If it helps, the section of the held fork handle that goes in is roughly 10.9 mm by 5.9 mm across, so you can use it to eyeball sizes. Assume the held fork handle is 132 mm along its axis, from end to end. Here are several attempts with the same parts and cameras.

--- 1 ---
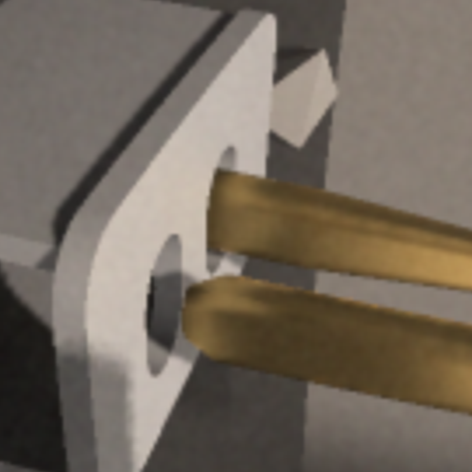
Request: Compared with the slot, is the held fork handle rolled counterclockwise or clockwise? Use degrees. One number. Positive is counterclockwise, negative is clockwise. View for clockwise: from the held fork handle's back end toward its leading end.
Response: 0

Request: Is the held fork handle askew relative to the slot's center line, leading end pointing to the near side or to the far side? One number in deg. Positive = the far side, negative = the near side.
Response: 0

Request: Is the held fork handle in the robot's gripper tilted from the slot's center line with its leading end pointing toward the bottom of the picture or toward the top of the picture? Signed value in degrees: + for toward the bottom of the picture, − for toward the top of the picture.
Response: 0
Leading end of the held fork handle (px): [187, 311]
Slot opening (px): [164, 306]

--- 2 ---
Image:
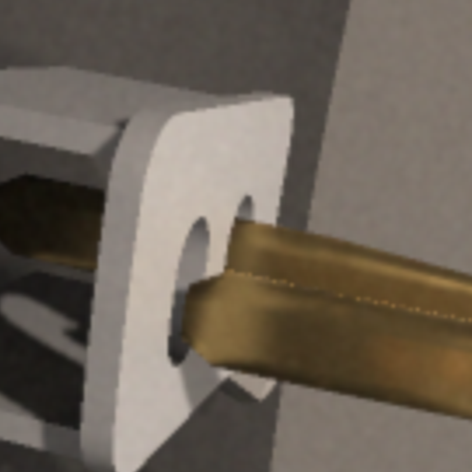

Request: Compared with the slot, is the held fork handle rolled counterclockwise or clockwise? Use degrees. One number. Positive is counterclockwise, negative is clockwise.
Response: 0

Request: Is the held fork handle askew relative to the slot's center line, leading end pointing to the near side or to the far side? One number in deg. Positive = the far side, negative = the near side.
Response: 0

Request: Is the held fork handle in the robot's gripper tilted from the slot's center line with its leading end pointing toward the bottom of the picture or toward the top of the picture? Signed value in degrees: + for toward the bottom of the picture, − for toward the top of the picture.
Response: 0
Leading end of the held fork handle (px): [187, 311]
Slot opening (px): [188, 292]

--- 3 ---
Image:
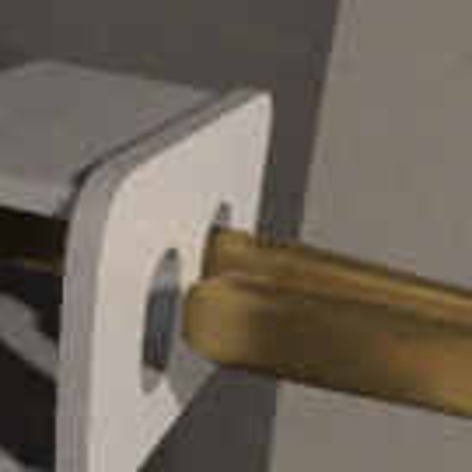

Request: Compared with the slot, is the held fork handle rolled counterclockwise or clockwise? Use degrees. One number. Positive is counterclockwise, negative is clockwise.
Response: 0

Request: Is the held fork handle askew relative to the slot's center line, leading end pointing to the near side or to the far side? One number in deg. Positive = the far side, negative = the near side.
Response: 0

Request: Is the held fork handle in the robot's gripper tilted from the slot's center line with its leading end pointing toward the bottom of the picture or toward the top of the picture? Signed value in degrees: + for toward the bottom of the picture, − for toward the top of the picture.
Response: 0
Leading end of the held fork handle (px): [187, 311]
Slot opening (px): [160, 321]

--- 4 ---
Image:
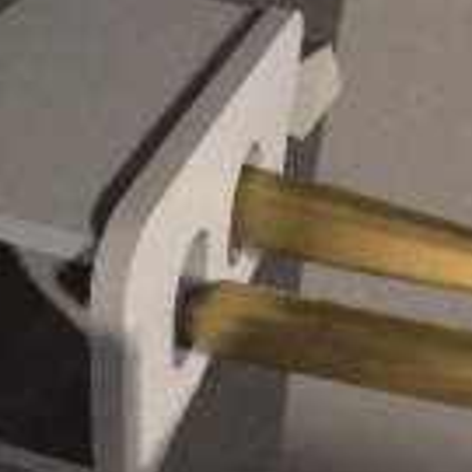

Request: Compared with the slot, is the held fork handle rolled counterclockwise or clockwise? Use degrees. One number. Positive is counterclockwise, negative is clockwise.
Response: 20

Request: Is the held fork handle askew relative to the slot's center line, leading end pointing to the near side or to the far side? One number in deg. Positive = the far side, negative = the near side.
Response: 2

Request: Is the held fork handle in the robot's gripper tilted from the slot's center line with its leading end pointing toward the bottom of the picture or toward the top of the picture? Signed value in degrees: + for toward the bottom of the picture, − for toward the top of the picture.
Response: 2
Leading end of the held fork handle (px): [187, 310]
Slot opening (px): [190, 299]

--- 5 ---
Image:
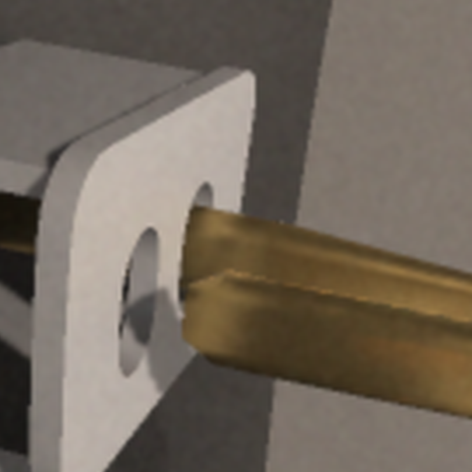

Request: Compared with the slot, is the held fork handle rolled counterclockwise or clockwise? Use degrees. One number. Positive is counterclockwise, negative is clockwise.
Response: 0

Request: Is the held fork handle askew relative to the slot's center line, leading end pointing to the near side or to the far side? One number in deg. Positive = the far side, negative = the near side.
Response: 0

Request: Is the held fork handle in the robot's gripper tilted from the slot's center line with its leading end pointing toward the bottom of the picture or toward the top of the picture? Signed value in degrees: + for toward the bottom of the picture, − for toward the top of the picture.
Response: 0
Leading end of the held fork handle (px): [187, 311]
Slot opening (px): [139, 302]
